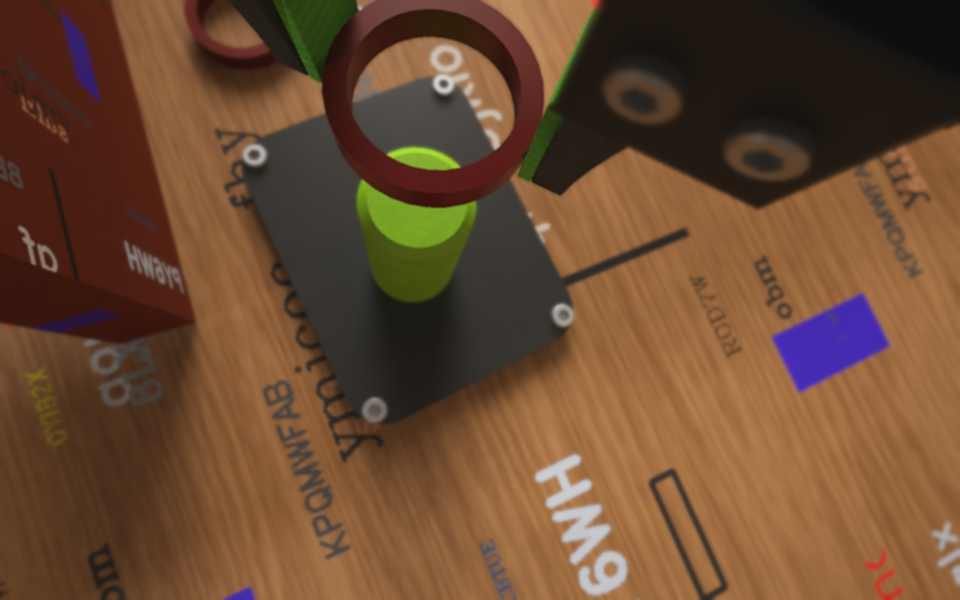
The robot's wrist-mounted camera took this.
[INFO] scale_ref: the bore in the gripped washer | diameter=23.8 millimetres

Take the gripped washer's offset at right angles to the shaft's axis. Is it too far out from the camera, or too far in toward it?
Too far out from the camera, 4.9 mm.

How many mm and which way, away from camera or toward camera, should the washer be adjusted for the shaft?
4.9 mm toward the camera.

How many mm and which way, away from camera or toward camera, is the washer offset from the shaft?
4.9 mm away from the camera.

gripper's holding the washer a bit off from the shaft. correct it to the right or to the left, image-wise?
to the left

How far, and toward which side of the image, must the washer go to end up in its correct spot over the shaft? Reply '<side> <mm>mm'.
left 1.2mm

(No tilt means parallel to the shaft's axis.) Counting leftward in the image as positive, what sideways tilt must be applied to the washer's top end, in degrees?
-2°

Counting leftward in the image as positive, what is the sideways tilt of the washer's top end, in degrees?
2°
